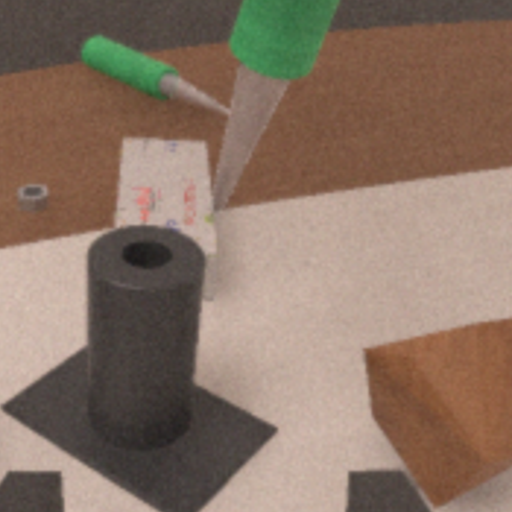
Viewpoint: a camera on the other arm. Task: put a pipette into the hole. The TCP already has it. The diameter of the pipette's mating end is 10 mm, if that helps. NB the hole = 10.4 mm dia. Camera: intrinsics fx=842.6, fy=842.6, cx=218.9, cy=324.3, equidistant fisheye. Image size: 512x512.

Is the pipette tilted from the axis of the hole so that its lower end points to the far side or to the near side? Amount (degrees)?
11° to the far side
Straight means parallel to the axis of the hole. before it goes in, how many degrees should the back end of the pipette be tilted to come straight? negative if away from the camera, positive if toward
-11°
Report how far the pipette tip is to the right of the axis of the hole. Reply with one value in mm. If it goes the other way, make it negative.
12.7
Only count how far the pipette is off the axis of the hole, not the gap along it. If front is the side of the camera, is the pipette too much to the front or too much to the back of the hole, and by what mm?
Too much to the back, 7.6 mm.
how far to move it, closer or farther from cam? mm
closer, 7.6 mm
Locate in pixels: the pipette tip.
[211, 219]
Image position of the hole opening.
[146, 254]
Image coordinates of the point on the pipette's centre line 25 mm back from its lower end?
[245, 124]
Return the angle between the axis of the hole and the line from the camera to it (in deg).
57
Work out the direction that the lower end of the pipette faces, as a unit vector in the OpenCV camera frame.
[-0.26, 0.64, 0.73]
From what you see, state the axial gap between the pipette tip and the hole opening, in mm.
4.8
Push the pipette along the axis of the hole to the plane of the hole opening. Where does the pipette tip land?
[209, 239]
